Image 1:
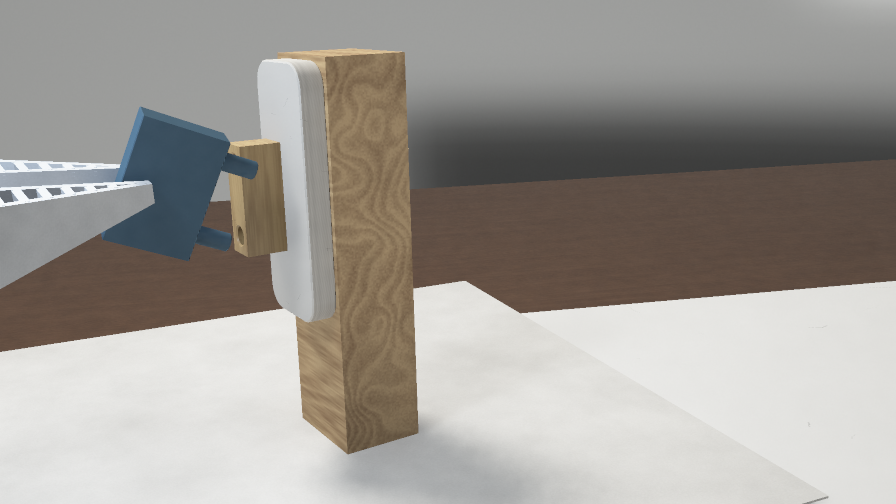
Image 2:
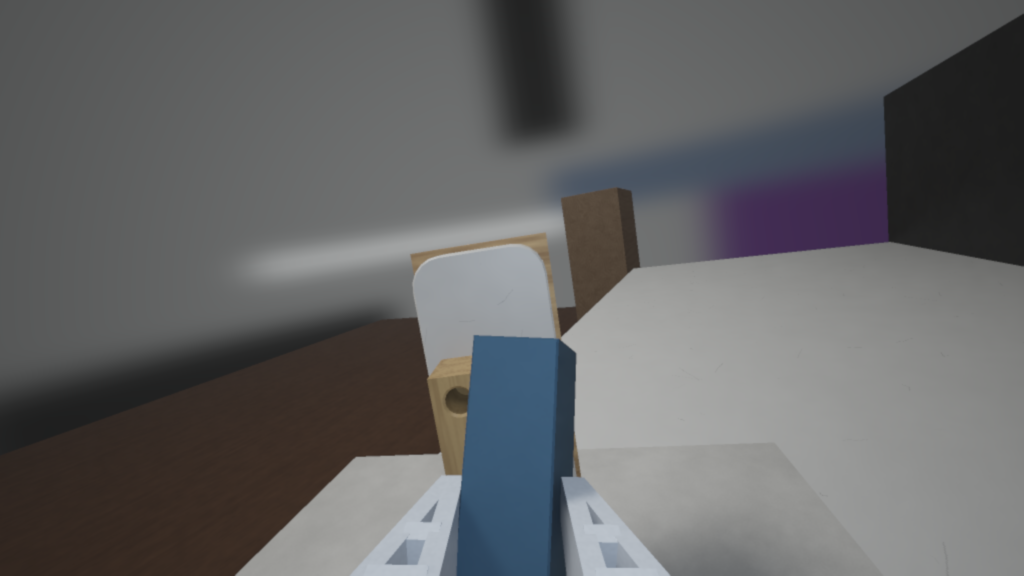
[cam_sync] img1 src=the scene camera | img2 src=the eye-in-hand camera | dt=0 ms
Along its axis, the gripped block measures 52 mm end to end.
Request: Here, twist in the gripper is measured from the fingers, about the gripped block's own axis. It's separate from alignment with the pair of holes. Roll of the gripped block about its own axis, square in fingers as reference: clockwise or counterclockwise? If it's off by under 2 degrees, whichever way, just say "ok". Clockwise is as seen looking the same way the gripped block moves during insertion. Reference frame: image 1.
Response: clockwise
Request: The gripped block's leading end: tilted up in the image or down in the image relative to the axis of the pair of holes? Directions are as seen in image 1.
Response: down
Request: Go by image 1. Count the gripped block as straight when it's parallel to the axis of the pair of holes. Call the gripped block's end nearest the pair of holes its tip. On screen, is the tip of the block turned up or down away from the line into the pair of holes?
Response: down
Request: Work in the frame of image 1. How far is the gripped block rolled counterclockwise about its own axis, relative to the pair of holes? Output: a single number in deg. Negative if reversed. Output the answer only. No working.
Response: -9.5
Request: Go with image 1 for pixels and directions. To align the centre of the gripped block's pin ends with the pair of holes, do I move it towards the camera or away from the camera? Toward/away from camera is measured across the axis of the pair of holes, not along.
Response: away
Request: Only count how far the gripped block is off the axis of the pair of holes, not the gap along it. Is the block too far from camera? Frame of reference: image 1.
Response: No
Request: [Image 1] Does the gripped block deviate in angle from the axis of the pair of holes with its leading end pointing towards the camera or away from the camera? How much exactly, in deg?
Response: 3.4 degrees towards
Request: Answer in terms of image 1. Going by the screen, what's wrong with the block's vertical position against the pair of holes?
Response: It's low
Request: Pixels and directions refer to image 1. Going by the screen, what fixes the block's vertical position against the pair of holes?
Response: Bring it higher
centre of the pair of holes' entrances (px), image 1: (236, 200)
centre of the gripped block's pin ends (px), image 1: (242, 207)
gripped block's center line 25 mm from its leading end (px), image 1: (185, 191)
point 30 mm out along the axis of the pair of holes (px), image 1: (172, 208)
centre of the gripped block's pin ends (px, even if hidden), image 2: (550, 449)
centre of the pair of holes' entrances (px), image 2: (467, 452)
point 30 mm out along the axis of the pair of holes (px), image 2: (447, 520)
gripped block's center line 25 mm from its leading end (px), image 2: (534, 466)
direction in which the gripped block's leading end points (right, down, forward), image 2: [0.24, 0.23, 0.94]
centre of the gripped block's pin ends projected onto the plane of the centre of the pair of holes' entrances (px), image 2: (549, 436)
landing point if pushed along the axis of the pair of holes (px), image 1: (258, 204)
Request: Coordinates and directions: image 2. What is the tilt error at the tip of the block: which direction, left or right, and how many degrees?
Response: Right, 13.4°
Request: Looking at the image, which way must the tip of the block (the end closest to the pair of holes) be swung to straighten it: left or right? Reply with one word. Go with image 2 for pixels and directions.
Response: left
